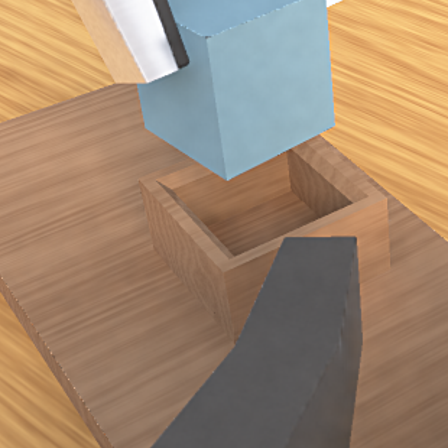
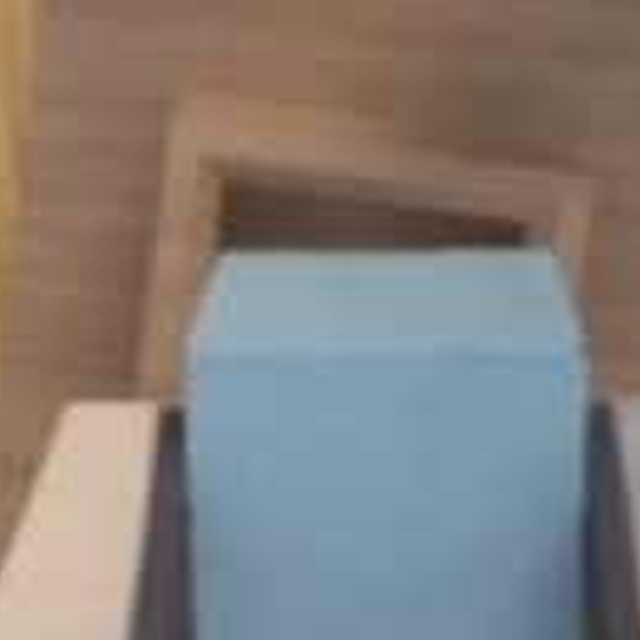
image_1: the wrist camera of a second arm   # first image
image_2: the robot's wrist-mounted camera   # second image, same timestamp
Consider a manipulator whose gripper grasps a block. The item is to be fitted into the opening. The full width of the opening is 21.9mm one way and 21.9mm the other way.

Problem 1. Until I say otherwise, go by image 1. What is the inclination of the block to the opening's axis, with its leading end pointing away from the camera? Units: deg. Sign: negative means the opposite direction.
-2
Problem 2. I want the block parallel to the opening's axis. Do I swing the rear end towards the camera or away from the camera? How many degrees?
2° towards
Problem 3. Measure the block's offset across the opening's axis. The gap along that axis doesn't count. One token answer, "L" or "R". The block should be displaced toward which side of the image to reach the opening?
R
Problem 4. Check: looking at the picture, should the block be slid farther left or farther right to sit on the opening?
Farther right
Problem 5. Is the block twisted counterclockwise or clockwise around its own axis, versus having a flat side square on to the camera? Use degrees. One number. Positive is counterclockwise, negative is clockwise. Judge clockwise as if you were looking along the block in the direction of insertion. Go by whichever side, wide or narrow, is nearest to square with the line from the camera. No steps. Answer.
34
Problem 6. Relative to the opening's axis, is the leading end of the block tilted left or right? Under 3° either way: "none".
none
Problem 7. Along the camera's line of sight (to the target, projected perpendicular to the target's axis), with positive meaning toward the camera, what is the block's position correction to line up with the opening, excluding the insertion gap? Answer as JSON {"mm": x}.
{"mm": -1}
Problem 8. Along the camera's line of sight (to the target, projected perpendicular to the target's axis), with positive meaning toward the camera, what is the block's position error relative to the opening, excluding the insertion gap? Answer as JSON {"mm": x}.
{"mm": 1}
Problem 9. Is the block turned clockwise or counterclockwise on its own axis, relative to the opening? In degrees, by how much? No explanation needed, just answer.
9° counterclockwise
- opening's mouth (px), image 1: (260, 188)
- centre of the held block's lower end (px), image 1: (240, 127)
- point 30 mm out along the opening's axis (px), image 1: (238, 25)
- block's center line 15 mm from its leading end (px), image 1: (229, 41)
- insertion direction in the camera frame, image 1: [0.00, 0.79, 0.61]
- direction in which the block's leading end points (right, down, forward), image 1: [0.00, 0.81, 0.59]
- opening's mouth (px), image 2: (354, 356)
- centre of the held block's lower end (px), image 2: (387, 410)
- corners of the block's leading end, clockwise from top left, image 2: (220, 254), (551, 250), (548, 558), (230, 562)
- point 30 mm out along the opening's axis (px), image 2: (361, 489)
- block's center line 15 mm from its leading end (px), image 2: (387, 488)
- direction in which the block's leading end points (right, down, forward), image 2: [0.01, -0.13, 0.99]
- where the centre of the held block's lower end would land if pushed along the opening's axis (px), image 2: (382, 360)
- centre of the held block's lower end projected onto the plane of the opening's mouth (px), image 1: (250, 192)
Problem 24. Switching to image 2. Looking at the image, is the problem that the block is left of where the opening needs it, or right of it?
It's right of it.
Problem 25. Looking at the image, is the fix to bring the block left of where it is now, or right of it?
The fix is to bring it left.
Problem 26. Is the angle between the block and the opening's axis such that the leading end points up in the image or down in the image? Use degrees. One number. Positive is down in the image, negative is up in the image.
-1
